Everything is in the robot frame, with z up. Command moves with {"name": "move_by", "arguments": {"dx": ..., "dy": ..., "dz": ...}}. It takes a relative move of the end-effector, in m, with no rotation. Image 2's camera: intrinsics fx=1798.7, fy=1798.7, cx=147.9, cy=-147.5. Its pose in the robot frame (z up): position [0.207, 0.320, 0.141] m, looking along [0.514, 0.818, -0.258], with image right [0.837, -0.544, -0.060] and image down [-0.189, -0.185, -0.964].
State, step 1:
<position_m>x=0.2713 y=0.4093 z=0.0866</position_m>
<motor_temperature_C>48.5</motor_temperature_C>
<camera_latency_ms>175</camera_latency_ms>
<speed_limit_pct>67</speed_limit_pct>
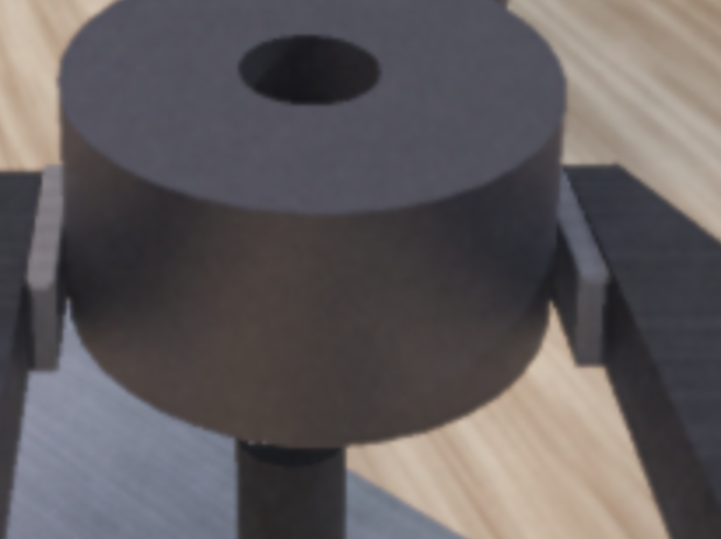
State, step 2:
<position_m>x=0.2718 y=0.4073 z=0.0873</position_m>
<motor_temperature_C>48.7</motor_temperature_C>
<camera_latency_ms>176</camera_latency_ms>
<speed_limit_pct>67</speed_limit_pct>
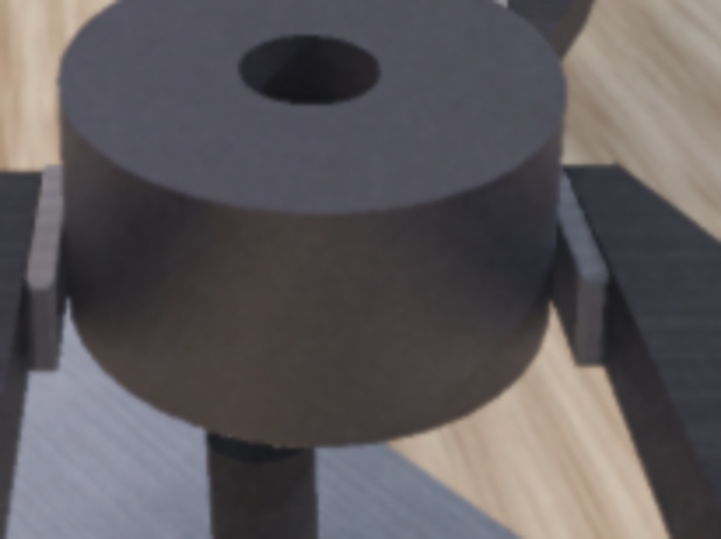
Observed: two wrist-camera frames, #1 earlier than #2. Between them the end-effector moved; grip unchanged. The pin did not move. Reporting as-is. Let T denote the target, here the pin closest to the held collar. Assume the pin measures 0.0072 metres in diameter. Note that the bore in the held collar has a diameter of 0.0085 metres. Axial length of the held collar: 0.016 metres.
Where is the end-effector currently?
x=0.2718 y=0.4073 z=0.0873

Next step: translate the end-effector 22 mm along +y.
{"name": "move_by", "arguments": {"dx": 0.0000, "dy": 0.0220, "dz": 0.0000}}

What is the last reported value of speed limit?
67%

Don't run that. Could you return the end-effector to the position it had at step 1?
{"name": "move_by", "arguments": {"dx": -0.0005, "dy": 0.0020, "dz": -0.0007}}
